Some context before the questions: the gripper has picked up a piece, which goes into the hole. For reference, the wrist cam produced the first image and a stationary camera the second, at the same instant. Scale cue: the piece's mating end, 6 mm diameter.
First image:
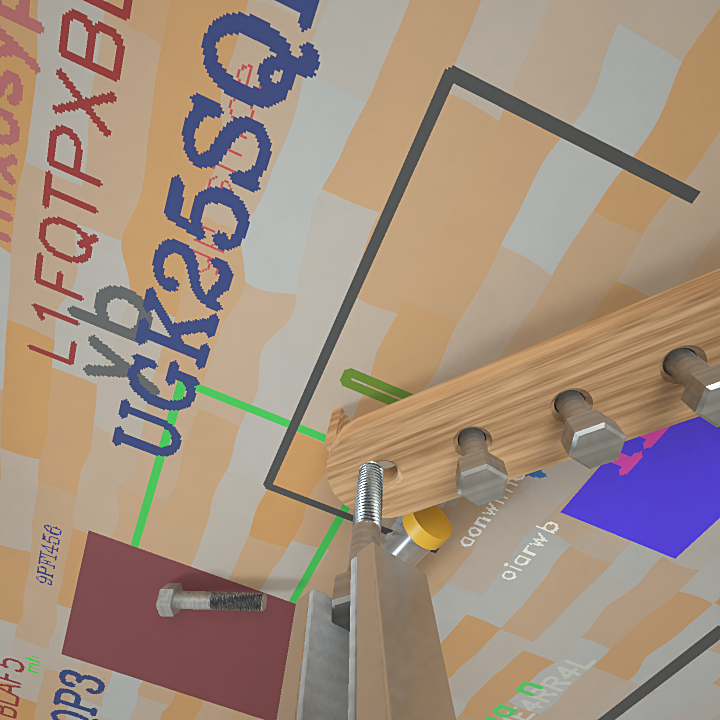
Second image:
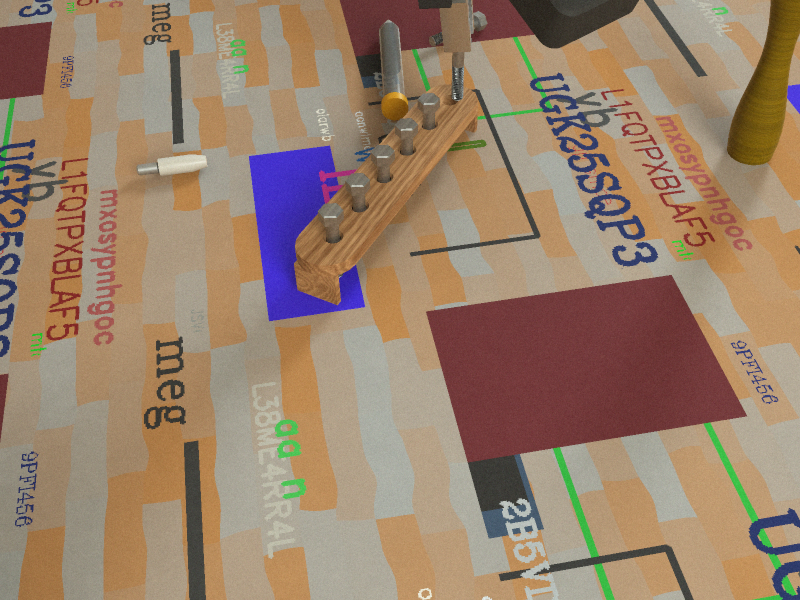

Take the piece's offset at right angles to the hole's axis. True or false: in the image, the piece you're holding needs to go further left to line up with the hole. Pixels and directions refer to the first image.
False
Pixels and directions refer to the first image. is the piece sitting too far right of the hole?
no
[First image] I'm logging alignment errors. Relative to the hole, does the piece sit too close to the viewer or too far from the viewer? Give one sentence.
It sits too close to the viewer.
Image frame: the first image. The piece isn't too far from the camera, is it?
No, it isn't.
